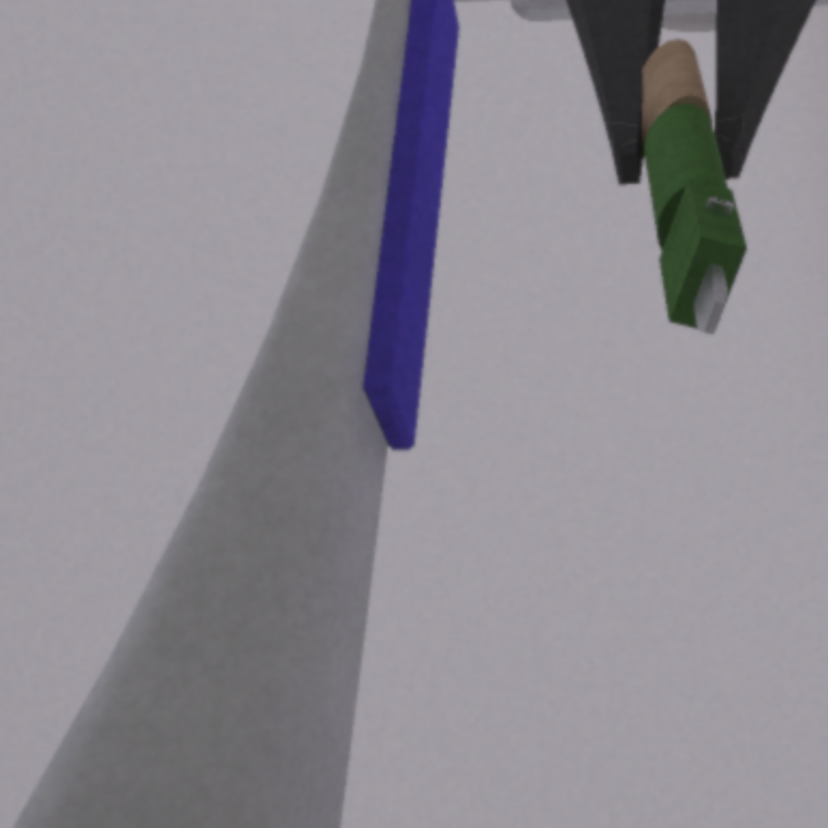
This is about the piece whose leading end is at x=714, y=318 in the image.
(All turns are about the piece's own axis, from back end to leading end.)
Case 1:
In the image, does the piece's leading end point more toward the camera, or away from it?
toward

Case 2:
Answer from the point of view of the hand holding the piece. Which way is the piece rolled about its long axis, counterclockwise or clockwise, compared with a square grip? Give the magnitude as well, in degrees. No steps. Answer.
counterclockwise, 22.7°

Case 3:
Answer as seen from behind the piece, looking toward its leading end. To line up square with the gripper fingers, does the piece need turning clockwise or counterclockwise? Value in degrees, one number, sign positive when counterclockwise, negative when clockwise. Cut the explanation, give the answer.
-22.7

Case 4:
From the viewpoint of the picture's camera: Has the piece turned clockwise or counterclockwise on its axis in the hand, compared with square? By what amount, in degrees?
clockwise, 22.7°

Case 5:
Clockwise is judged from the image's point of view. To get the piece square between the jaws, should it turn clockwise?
no
